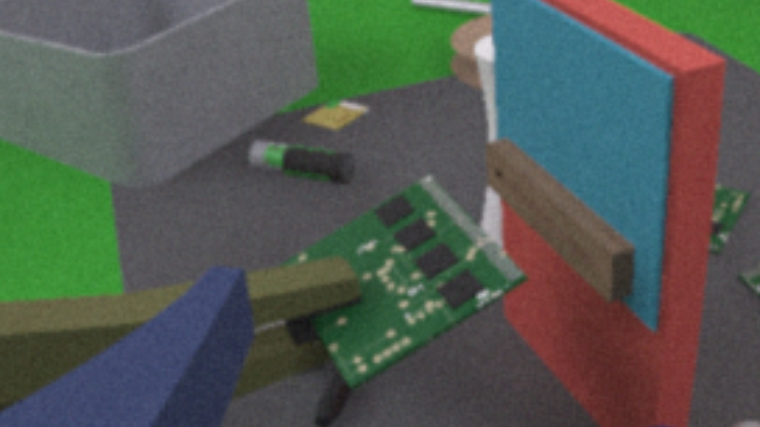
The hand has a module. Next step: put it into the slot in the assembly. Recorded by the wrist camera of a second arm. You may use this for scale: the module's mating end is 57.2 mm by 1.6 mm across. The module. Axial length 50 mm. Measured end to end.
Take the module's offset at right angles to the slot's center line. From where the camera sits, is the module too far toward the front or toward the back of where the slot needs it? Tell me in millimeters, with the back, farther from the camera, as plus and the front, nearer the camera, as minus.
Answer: -13 mm

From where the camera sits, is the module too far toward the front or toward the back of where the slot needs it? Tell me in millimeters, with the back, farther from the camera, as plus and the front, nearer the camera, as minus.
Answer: -13 mm

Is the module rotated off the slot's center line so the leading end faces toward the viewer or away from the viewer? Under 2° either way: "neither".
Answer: Toward

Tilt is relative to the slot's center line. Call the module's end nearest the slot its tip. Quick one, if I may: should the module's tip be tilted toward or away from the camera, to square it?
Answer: Away

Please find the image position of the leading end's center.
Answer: (474, 222)

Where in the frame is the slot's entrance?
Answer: (543, 216)

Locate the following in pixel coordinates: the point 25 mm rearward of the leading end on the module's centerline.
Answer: (394, 272)

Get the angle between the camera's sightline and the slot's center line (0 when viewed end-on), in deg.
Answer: 66

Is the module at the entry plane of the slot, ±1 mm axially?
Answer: No

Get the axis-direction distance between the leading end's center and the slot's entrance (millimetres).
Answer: 25

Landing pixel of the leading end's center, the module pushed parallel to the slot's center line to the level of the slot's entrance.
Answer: (557, 197)

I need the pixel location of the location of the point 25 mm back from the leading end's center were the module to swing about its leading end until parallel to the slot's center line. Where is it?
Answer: (386, 249)

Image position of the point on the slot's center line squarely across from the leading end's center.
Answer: (464, 241)

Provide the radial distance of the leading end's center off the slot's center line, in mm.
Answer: 13

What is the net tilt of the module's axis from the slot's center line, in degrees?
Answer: 18
